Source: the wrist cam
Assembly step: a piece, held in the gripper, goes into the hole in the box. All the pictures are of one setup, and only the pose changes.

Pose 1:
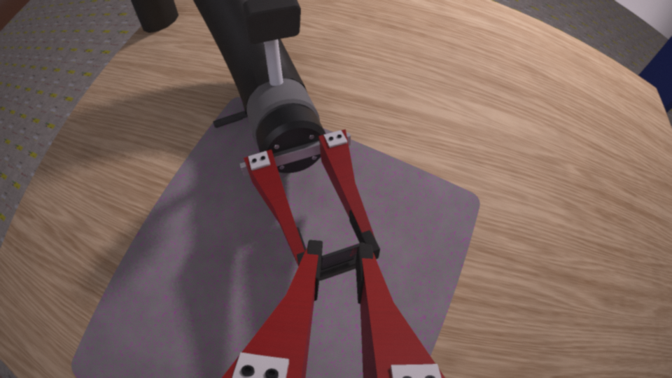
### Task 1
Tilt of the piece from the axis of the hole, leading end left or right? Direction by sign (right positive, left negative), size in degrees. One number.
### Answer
-1
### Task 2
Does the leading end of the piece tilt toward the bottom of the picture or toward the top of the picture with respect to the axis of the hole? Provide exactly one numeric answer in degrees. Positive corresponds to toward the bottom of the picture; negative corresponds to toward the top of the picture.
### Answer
0
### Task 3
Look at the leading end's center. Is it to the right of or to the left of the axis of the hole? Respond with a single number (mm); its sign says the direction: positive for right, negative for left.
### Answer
0
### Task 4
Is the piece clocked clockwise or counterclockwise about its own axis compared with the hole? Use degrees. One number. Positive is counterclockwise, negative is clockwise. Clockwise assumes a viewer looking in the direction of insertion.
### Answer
0
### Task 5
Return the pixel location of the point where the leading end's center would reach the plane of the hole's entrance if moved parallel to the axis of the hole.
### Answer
(337, 263)

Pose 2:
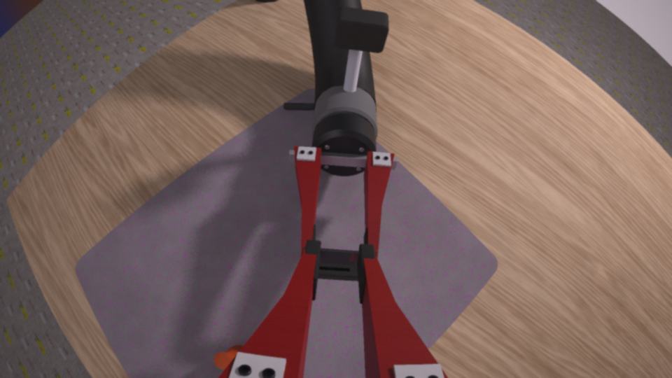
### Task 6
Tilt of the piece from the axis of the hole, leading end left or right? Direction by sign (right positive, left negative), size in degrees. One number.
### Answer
0
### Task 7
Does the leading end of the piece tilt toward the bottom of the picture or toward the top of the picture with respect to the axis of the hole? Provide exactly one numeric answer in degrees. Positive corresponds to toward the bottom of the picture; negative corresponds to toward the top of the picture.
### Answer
0
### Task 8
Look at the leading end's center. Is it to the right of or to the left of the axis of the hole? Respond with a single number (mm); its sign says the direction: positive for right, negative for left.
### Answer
2
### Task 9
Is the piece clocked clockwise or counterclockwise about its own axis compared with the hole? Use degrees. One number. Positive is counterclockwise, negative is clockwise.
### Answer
-1
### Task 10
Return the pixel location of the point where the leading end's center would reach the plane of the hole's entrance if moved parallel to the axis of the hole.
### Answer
(336, 268)

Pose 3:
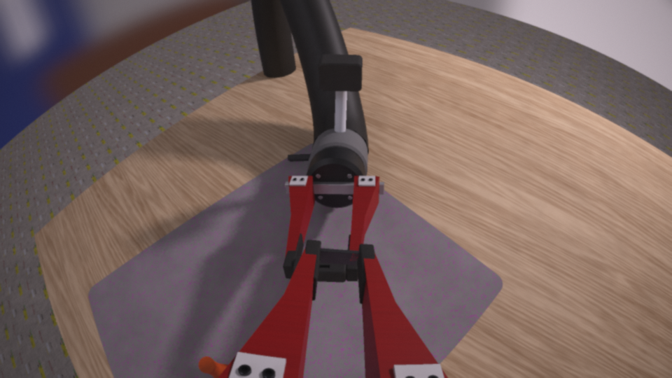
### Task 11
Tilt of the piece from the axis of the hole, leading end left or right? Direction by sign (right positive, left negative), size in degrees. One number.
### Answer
-3
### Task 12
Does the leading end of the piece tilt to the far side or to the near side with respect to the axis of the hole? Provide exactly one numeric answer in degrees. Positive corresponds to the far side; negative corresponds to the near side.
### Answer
18
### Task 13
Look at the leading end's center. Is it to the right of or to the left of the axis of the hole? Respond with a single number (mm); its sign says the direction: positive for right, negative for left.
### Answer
17
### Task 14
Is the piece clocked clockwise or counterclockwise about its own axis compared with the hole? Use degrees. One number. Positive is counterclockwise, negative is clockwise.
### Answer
0
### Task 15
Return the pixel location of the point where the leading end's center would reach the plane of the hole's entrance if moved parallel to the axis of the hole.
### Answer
(339, 278)

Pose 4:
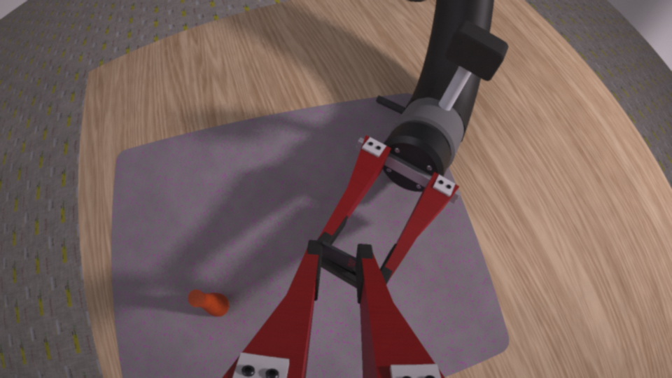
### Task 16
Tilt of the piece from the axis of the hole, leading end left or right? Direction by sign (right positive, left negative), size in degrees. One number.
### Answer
0
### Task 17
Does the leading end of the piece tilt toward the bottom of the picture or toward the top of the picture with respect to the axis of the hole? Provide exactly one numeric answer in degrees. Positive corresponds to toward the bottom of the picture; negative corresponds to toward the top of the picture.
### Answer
0
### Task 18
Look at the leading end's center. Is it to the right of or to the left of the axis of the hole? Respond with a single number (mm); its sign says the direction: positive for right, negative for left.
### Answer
-4
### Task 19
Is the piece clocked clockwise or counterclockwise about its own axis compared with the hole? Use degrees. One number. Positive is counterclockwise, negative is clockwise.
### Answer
3
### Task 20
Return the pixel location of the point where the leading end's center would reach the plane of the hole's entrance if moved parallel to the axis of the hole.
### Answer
(337, 263)

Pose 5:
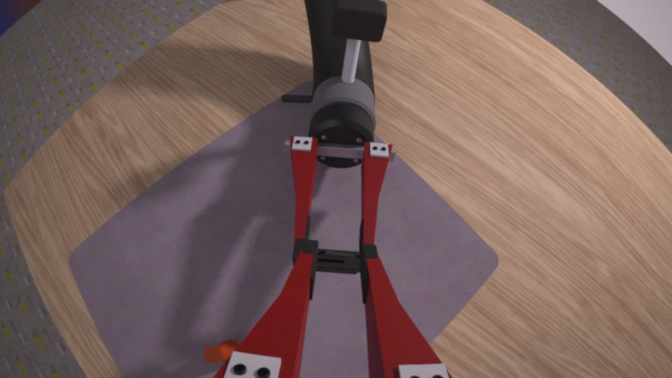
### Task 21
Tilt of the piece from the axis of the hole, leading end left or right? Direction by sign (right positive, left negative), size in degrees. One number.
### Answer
-17
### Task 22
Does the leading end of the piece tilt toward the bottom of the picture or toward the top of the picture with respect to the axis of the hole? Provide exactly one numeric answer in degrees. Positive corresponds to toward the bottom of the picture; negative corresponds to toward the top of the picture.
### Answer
-10
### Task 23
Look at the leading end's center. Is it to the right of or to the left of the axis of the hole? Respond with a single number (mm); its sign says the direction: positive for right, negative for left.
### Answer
0
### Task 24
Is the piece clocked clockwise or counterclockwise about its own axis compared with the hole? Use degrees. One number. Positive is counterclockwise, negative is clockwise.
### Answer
0
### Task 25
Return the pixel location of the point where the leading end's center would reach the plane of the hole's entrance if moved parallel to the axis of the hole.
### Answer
(327, 260)

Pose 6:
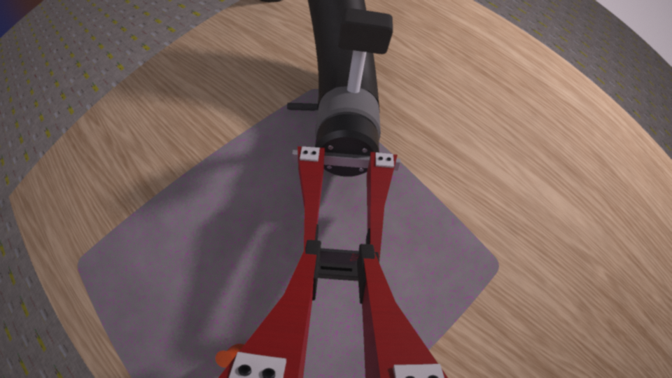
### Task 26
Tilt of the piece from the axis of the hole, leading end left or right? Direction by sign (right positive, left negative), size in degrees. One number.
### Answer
0
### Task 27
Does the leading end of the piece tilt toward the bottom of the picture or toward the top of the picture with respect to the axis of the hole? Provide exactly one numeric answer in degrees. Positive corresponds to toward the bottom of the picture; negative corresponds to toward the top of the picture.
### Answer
0
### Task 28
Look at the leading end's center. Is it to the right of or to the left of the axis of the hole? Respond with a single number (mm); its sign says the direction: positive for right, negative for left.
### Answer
0
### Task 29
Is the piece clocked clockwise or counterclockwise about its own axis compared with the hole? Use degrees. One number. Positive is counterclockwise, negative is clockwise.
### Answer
0
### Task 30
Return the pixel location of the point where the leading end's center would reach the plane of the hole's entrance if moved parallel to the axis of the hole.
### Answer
(336, 268)

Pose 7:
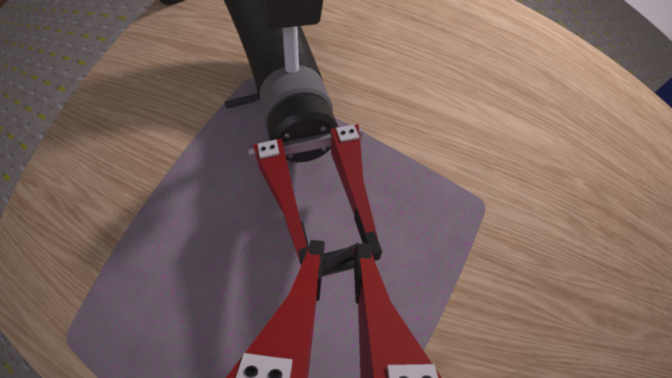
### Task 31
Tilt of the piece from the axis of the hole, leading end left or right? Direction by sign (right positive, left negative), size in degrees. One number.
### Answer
1
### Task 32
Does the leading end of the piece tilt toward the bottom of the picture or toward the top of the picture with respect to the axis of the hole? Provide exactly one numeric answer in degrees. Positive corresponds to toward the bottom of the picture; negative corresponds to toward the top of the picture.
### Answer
1
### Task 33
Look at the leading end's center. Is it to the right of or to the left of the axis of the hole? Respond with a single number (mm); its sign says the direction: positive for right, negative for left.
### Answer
0
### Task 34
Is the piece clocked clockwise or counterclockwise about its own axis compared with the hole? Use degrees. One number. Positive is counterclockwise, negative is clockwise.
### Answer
12
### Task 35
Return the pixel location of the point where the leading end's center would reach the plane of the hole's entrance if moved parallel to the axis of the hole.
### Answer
(338, 262)

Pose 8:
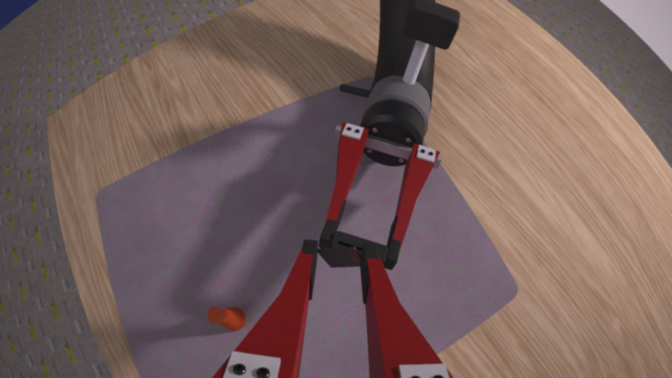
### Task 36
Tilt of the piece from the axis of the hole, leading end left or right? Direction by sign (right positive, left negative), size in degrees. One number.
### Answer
17
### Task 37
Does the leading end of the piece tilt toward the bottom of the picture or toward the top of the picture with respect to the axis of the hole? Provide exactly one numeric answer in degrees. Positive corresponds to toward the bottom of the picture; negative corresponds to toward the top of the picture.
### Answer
7
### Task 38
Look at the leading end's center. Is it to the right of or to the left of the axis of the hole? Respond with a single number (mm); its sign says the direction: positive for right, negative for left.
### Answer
-5
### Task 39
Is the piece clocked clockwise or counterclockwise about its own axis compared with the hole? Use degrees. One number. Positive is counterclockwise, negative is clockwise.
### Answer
16
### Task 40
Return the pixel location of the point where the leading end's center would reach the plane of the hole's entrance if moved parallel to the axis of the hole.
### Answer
(347, 267)
